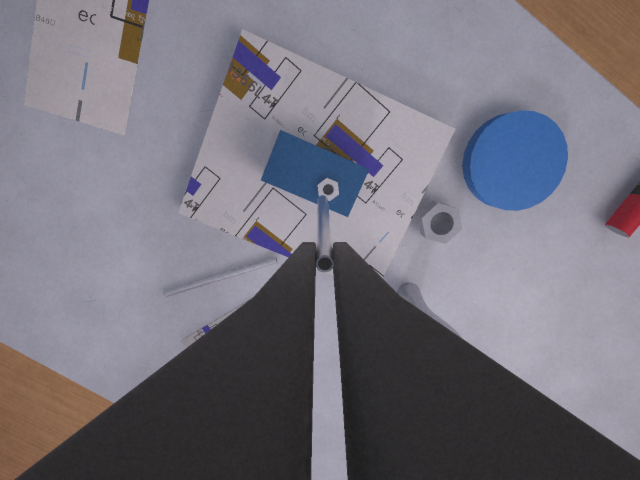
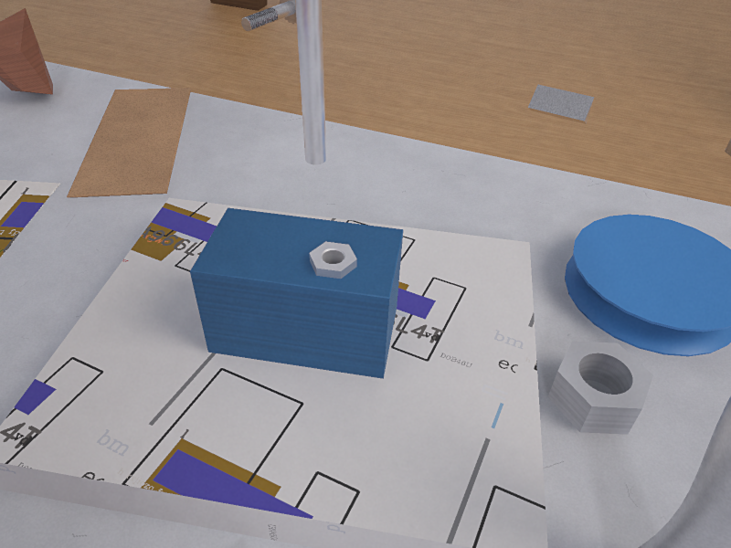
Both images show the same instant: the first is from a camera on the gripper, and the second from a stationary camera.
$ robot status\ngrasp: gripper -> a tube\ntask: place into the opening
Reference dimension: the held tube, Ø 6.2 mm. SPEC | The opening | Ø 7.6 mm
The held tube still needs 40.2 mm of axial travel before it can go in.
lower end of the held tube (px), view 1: x=322, y=200
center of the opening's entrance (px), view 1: x=328, y=189
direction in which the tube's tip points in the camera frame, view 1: [0.00, -0.29, 0.96]
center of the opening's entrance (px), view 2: x=333, y=256
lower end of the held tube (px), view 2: x=315, y=158
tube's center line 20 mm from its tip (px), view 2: x=312, y=96
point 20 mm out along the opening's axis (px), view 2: x=332, y=208
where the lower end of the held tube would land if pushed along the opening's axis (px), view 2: x=319, y=262
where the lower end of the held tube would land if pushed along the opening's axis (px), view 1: x=320, y=193
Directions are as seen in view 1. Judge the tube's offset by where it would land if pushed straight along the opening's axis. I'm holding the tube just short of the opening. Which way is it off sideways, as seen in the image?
Left.
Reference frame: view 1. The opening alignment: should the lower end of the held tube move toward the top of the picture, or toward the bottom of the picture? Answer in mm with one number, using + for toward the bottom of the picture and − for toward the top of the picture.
-2
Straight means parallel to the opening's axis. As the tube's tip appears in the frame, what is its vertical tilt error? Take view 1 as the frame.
Tip tilted up
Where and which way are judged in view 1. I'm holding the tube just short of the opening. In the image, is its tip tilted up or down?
Up
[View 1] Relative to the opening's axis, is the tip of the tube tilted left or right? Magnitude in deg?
1° right
